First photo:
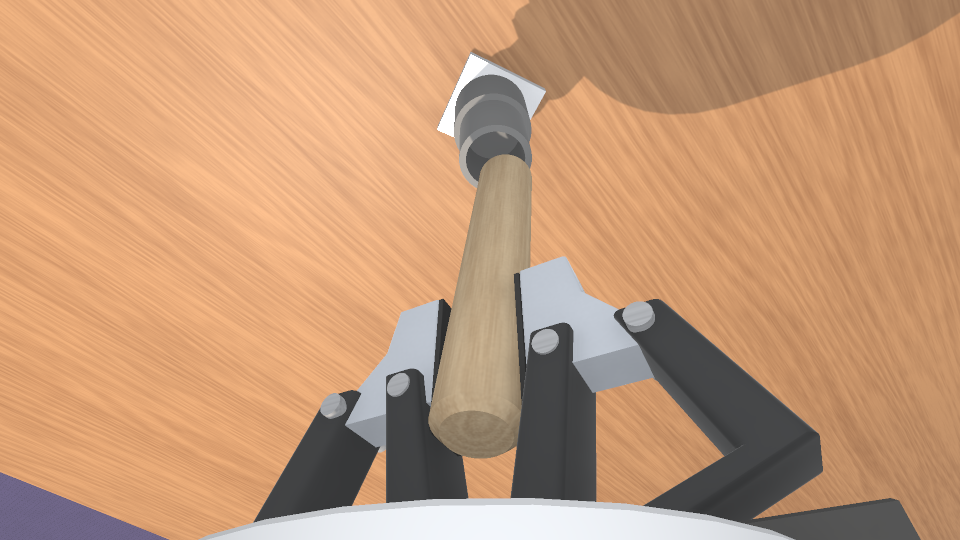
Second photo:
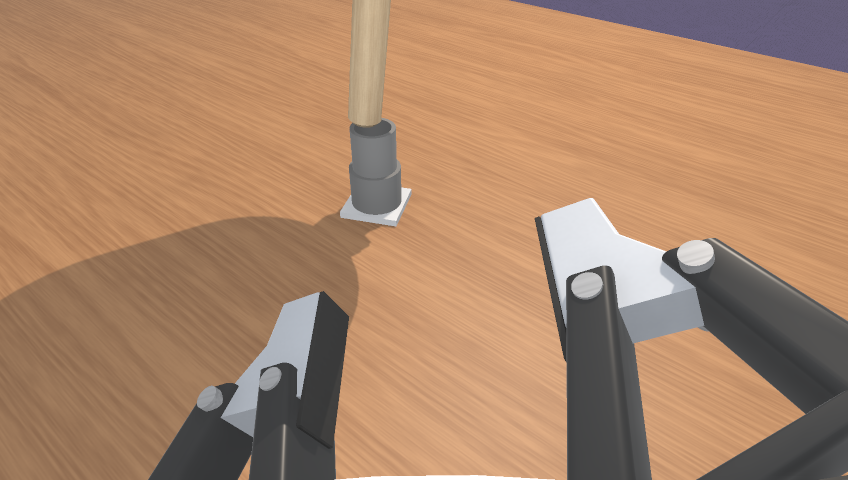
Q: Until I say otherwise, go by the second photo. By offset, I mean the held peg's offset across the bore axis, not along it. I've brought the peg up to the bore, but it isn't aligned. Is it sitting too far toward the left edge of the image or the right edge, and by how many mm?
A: The left edge, 3.7 mm
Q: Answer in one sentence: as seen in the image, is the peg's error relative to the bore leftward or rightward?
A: Its error is leftward.
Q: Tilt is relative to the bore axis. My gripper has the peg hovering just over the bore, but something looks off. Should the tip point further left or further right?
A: Further right.
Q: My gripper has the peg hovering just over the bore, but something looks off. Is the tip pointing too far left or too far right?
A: Too far left.
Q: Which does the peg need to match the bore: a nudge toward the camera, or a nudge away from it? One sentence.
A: It needs a nudge toward the camera.
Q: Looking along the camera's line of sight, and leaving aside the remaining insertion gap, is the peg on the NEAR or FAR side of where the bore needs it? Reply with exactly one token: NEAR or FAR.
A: FAR
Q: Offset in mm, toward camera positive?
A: -4.7 mm
